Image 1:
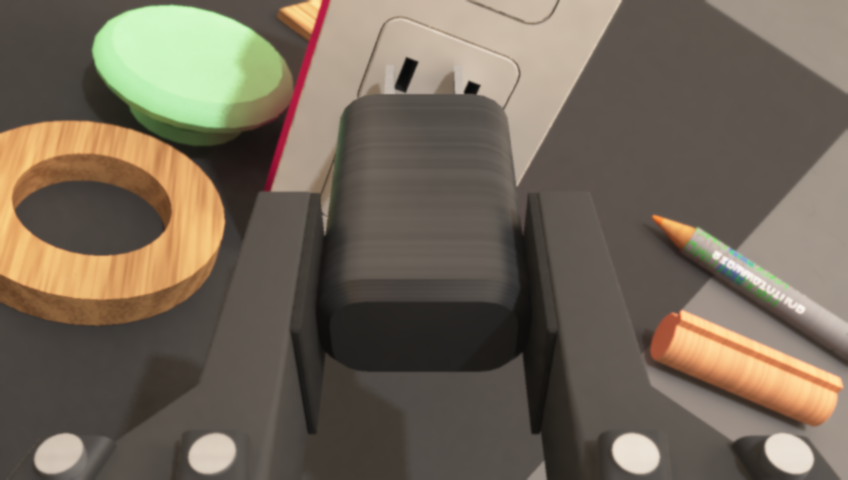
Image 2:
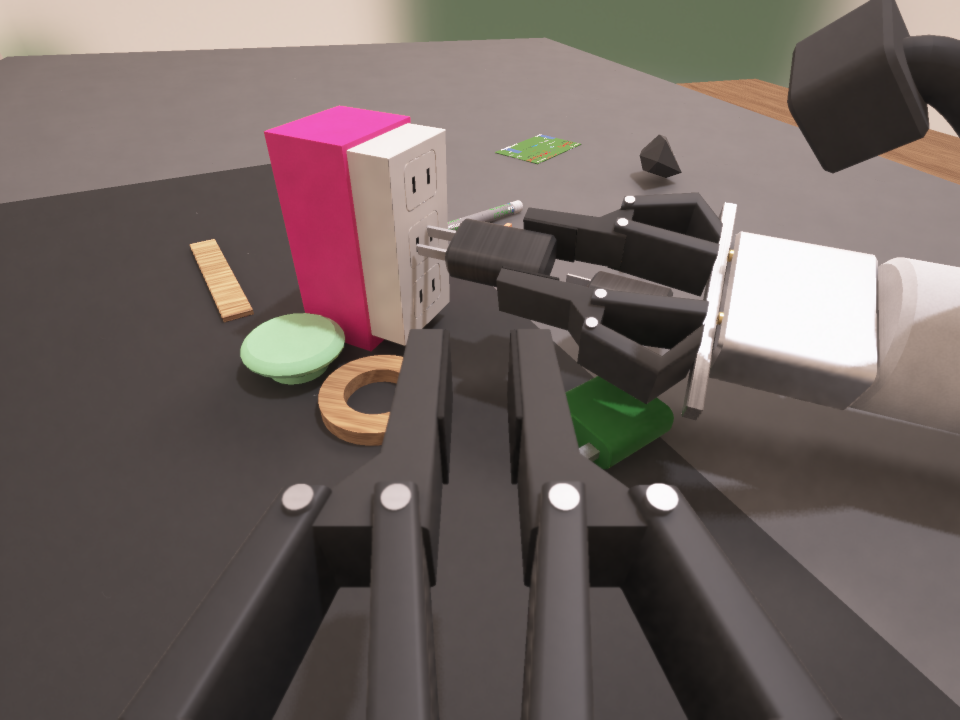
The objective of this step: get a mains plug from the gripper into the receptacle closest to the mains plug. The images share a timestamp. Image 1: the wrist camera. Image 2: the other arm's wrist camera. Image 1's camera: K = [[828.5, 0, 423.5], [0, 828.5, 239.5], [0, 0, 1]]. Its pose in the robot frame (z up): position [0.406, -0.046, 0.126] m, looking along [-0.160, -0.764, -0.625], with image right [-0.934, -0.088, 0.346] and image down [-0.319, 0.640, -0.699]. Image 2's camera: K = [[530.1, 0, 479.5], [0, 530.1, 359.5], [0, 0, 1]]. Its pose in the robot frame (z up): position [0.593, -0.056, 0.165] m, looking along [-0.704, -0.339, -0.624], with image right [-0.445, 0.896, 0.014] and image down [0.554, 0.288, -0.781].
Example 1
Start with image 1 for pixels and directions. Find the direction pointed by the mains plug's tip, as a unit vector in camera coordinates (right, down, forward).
[0.00, -0.69, 0.73]
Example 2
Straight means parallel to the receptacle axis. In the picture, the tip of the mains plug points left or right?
left
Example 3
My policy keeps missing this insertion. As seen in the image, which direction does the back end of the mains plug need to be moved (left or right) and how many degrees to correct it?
Left, 5.4 degrees
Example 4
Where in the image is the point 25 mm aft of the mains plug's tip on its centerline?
(424, 159)
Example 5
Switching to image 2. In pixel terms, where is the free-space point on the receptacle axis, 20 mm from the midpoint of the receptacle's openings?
(460, 248)
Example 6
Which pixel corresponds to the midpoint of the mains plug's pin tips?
(422, 239)
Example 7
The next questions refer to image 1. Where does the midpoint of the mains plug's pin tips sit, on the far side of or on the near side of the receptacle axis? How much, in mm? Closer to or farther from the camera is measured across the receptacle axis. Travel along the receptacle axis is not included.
2 mm to the near side
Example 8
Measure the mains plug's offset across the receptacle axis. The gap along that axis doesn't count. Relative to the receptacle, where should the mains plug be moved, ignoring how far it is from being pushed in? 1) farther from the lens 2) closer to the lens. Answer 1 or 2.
1
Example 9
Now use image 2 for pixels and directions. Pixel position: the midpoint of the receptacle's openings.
(424, 239)
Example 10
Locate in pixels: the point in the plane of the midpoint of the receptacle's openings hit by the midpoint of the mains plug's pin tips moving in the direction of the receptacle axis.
(421, 239)
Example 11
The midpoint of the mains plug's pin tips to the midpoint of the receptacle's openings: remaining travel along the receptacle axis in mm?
1 mm
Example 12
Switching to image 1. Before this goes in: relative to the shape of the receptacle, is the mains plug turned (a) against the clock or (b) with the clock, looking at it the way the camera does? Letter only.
a
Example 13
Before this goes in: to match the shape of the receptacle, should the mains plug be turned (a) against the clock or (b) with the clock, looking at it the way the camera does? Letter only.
b
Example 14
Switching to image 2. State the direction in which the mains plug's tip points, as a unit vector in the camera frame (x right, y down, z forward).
[-0.94, -0.25, 0.25]
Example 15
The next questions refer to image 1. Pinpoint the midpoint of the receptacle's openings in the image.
(436, 86)
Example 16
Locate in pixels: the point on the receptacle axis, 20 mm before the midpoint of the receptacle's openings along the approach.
(428, 144)
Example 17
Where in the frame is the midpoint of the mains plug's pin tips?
(424, 78)
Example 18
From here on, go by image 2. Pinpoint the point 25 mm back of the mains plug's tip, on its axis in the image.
(470, 249)
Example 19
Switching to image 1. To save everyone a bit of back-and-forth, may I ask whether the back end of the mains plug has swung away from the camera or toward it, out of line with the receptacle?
Away
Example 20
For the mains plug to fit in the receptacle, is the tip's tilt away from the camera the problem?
No
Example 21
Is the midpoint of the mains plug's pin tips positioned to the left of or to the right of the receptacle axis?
left
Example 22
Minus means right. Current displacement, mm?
3 mm
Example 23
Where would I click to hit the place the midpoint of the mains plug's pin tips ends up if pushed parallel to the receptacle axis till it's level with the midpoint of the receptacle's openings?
(424, 76)
